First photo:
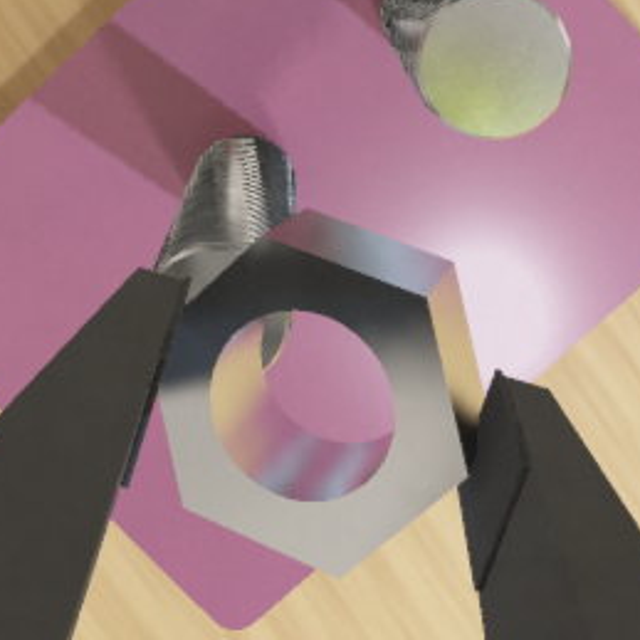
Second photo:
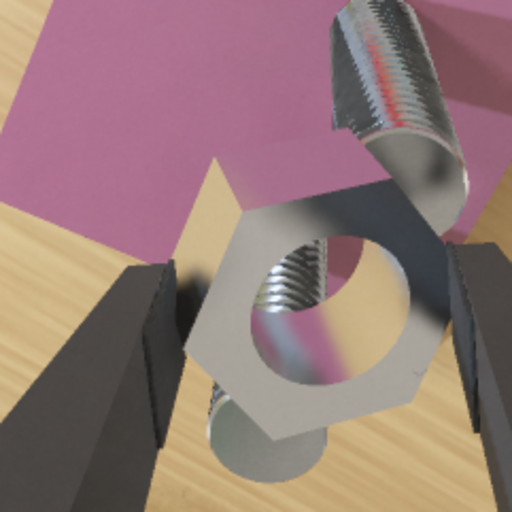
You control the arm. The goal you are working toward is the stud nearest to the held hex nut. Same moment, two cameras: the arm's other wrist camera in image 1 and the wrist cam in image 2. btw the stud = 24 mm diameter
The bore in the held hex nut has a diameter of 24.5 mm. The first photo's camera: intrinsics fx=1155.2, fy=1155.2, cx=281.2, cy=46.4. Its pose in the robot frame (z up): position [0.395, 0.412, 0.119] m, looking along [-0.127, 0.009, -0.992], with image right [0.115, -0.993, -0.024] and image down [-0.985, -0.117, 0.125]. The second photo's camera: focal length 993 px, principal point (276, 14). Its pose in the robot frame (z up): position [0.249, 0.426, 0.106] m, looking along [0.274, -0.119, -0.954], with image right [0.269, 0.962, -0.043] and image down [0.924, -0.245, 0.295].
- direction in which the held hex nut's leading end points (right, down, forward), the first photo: [0.31, -0.04, 0.95]

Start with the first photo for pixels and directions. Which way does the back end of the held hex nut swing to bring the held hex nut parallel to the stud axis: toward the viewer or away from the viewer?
away
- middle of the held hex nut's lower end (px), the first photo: (341, 358)
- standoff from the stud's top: 10.3 mm
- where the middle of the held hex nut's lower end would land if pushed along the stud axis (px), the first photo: (339, 332)
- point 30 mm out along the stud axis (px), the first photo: (195, 404)
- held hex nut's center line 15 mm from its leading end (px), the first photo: (312, 392)

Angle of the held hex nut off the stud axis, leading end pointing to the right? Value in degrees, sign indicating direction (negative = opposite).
17
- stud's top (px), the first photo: (214, 319)
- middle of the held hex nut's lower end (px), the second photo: (294, 246)
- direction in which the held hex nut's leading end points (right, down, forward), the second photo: [-0.25, -0.25, 0.93]
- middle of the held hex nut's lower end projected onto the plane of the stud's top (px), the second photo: (295, 216)
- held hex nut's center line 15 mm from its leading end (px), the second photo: (320, 293)
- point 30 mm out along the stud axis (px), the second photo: (418, 286)
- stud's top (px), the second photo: (402, 190)

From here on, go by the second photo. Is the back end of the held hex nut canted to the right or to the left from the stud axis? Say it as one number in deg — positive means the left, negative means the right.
-17

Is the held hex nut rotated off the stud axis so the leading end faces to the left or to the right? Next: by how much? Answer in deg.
17° left
